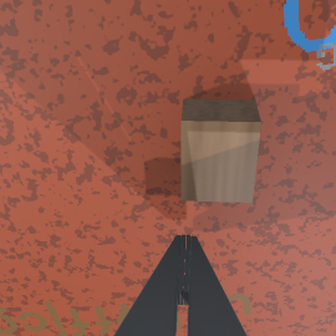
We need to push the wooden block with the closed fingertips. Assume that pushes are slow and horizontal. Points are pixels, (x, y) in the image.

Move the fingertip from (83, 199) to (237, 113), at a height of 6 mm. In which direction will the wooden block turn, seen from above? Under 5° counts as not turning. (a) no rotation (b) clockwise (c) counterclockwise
b
